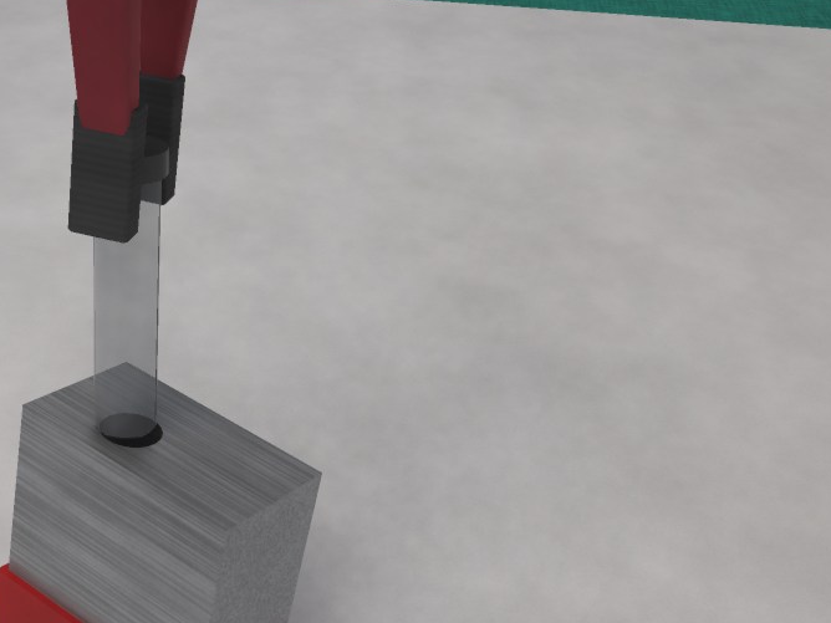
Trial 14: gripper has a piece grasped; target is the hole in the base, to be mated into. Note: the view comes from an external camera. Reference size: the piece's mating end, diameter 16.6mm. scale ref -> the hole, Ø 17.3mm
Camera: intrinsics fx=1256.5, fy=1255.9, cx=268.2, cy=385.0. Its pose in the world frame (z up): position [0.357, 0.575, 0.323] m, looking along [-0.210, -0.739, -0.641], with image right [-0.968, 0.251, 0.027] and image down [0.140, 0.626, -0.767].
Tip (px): x=125, y=425
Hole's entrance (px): x=131, y=430
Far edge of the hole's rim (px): x=133, y=413
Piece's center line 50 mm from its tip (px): x=126, y=252
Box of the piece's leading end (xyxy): [97, 412, 152, 439]
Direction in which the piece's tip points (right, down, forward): [-0.06, 0.89, 0.46]
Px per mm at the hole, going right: 3.7
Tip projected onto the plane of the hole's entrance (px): x=124, y=428
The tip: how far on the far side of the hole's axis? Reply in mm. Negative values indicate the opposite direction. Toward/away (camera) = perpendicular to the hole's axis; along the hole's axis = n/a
0
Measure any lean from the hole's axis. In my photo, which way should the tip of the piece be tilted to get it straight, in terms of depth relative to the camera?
Away from the camera
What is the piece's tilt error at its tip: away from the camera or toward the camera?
The tip is off by 2° toward the camera.
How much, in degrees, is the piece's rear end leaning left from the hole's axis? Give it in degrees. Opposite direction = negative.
6
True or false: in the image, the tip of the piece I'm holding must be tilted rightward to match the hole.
False
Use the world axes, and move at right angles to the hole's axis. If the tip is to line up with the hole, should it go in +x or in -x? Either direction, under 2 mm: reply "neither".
neither
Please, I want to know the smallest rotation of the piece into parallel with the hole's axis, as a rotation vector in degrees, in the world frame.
[-4, -5, -1]
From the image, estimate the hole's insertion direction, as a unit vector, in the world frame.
[0.18, 0.13, -0.97]
